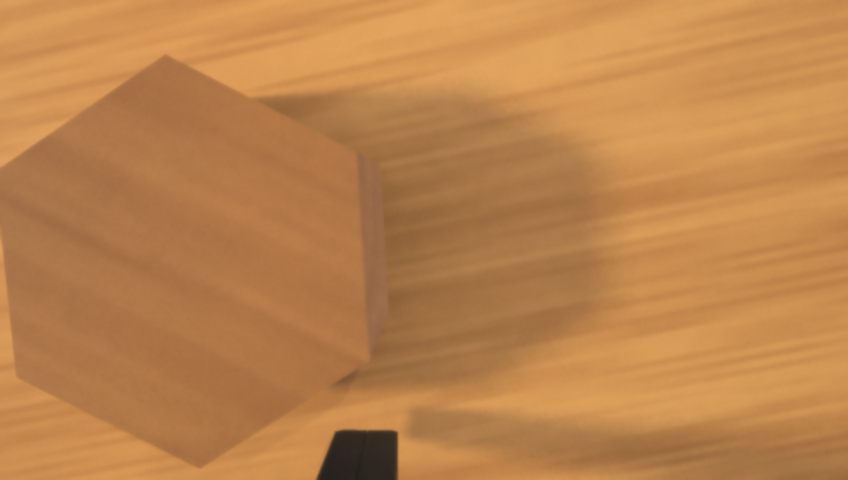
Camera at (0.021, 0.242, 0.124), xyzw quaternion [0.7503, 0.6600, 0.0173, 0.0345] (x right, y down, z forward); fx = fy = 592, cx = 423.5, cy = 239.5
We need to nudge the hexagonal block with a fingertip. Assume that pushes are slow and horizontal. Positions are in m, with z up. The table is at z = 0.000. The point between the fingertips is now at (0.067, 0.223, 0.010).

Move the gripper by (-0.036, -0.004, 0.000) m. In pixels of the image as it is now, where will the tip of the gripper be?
(324, 266)

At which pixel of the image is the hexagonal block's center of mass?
(227, 254)

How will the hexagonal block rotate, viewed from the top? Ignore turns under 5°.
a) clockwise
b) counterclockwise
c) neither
b
